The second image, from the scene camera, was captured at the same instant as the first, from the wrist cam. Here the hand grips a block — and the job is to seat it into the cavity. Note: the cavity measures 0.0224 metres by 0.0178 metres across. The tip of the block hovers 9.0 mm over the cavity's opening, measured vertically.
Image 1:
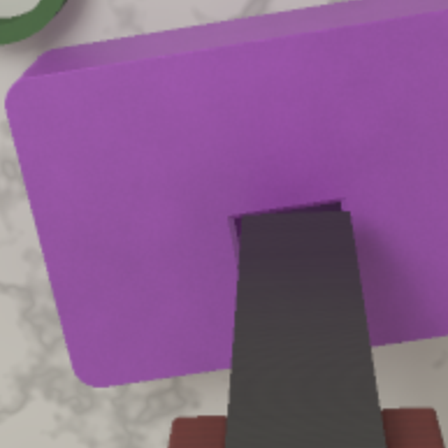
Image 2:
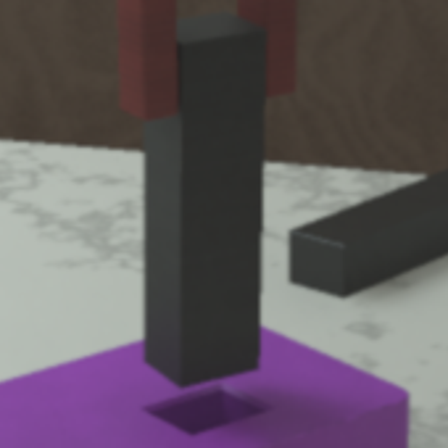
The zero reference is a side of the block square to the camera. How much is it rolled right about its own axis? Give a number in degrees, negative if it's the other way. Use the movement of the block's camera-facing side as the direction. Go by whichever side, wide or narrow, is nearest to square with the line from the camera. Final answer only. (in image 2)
30.9

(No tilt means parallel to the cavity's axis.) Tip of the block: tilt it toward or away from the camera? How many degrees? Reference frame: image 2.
Toward, 2.2°

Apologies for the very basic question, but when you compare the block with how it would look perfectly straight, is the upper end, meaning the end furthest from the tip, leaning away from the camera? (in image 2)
No

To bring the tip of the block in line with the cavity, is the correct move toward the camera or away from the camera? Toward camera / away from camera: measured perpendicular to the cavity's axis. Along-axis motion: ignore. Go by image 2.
Toward

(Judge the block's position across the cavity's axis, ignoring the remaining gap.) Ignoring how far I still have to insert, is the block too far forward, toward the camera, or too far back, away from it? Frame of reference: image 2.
It's too far back.

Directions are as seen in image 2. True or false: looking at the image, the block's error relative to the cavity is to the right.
False

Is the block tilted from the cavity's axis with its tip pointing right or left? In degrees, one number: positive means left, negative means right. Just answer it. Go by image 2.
1.2

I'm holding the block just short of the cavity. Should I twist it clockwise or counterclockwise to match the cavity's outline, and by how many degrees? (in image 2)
Counterclockwise, 7.0 degrees.
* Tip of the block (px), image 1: (297,250)
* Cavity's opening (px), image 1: (294,251)
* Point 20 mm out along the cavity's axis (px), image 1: (295,290)
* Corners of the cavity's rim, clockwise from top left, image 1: (233,220), (340,203), (353,282), (248,298)
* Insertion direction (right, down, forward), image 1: [-0.02, -0.35, 0.94]
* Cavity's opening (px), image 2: (207,408)
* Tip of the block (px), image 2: (201,366)
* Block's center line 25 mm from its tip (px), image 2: (202,267)
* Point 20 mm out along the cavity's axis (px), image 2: (206,328)
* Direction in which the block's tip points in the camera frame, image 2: [0.04, 0.91, 0.42]
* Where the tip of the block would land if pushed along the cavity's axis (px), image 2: (202,402)
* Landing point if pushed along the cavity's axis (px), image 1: (297,234)

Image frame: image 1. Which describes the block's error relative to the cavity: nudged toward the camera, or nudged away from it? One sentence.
It's nudged toward the camera.

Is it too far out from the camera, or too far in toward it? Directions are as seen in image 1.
Too far in toward the camera, 3.8 mm.
